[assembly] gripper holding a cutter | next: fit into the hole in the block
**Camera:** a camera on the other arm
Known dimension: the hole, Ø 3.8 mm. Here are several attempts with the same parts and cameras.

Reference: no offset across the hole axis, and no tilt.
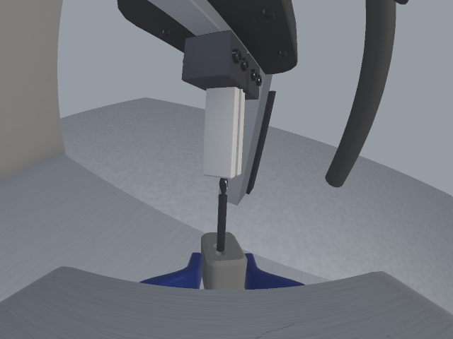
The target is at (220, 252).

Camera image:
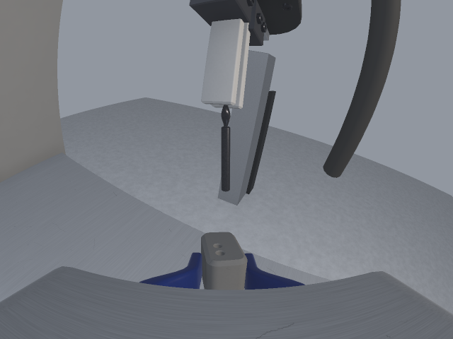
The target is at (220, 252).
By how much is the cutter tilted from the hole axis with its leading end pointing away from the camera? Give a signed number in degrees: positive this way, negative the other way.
7

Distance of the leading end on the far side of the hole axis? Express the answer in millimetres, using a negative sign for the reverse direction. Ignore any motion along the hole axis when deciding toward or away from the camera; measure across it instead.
2

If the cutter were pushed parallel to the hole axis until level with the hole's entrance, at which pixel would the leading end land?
(222, 250)

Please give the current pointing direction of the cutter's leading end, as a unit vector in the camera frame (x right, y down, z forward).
[0.00, 0.96, 0.26]

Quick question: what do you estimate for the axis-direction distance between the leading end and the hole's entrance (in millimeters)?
29 mm

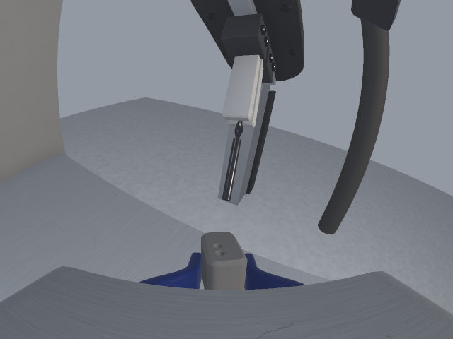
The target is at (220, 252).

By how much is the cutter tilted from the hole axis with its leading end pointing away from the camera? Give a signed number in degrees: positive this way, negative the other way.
-17

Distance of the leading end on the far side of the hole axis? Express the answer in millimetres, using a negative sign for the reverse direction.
-1

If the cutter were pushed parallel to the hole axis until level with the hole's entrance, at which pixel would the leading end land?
(223, 253)

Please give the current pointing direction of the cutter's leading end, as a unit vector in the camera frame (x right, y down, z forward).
[-0.18, 0.97, -0.15]

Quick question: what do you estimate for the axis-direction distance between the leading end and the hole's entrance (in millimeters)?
26 mm

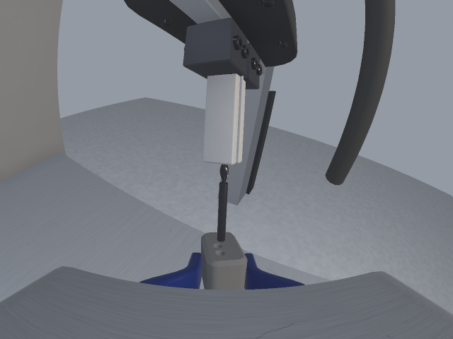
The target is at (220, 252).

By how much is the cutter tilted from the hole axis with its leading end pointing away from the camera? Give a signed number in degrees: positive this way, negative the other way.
0

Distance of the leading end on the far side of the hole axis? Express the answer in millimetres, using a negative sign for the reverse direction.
0

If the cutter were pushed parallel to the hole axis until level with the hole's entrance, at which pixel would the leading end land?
(220, 252)

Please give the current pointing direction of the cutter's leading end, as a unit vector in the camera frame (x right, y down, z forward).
[-0.05, 0.99, 0.15]

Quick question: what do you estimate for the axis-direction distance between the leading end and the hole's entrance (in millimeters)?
7 mm

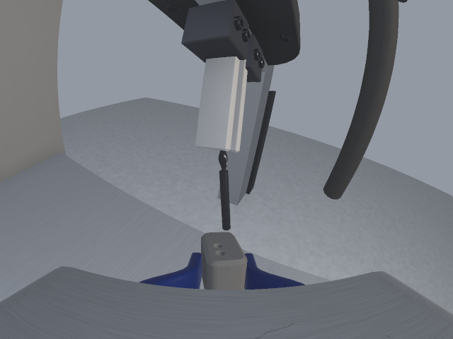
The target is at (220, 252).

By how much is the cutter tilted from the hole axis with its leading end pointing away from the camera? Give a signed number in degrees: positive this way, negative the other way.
6

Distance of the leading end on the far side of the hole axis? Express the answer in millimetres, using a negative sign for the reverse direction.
1

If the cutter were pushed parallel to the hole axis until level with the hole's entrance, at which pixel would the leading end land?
(225, 251)

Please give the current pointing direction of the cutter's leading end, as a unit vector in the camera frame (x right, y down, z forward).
[0.04, 0.97, 0.25]

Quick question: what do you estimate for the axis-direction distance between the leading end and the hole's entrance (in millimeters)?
12 mm

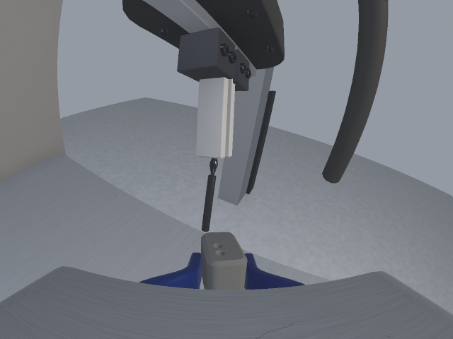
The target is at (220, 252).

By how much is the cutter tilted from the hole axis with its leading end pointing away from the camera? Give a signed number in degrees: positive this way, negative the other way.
-4

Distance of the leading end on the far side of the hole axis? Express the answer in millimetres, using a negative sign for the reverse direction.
7

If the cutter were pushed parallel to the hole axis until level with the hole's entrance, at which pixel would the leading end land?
(204, 245)

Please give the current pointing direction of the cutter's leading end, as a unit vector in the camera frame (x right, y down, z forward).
[-0.14, 0.99, 0.07]

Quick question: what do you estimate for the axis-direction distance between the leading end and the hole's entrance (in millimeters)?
8 mm

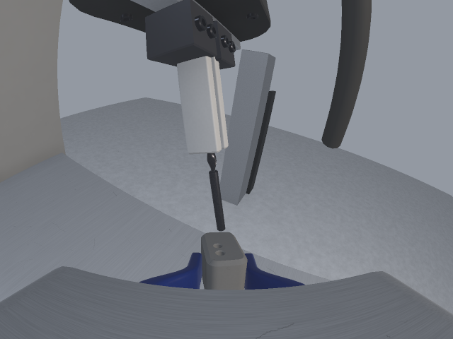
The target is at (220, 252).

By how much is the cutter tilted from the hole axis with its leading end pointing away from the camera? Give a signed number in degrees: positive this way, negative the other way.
6

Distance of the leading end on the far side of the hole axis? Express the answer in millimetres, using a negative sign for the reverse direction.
0

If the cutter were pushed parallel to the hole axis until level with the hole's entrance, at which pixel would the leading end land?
(220, 252)

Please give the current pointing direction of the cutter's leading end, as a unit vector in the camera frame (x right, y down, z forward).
[0.11, 0.96, 0.25]

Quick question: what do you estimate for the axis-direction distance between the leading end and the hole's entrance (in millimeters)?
12 mm

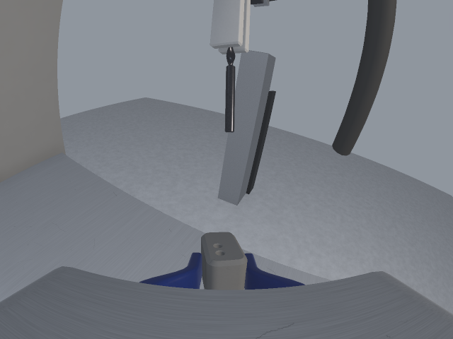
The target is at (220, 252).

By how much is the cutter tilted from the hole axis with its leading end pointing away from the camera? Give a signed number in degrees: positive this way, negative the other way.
-1

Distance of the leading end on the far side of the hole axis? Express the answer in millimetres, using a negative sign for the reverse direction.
-4

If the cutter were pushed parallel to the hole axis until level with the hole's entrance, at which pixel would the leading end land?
(223, 257)

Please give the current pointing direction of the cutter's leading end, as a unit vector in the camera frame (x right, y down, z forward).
[-0.02, 0.99, 0.13]

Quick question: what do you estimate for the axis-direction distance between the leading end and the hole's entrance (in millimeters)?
53 mm
